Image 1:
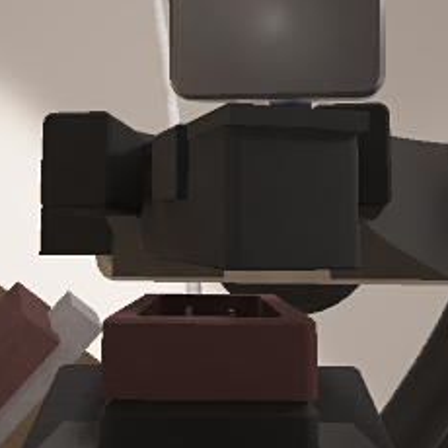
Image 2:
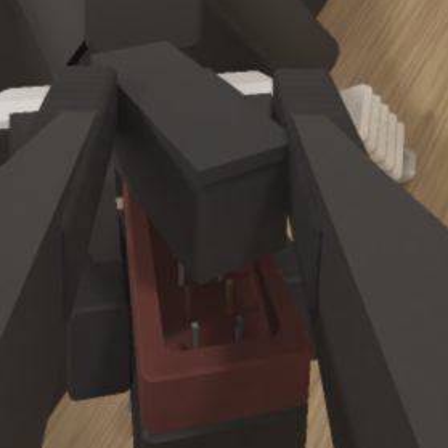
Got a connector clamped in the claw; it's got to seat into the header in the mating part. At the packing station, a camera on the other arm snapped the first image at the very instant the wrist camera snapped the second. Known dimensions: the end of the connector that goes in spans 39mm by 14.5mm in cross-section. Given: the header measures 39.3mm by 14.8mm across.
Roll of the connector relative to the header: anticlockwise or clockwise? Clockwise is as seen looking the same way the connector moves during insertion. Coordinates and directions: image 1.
Anticlockwise
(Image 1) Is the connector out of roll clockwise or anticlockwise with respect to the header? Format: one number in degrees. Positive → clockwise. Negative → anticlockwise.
-18.1
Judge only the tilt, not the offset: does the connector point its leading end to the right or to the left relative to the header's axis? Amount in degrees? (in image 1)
0.1 degrees left
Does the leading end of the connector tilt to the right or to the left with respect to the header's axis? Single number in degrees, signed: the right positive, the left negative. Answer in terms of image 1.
-0.1
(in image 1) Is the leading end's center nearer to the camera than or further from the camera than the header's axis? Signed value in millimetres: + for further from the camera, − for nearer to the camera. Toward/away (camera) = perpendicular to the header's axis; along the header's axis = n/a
-3.4
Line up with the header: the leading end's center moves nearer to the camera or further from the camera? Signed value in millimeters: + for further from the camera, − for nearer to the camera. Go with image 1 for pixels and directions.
3.4
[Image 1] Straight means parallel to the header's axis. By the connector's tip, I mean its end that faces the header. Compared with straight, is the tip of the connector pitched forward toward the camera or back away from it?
The tip is pitched back away from the camera.
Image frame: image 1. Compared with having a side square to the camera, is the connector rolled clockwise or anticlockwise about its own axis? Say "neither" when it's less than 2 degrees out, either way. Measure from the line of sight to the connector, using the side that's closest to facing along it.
Anticlockwise
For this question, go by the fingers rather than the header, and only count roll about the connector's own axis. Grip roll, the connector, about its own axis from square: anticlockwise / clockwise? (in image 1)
Anticlockwise
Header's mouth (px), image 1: (209, 303)
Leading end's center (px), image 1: (230, 261)
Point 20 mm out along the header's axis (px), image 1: (211, 147)
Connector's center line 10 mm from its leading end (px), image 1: (231, 179)
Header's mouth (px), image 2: (197, 229)
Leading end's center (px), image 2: (178, 186)
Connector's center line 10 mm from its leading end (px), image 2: (178, 126)
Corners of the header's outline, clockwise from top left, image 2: (139, 159), (217, 151), (284, 334), (165, 353)
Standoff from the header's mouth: 5.3 mm
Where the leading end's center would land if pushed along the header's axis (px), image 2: (178, 216)
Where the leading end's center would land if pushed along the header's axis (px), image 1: (230, 305)
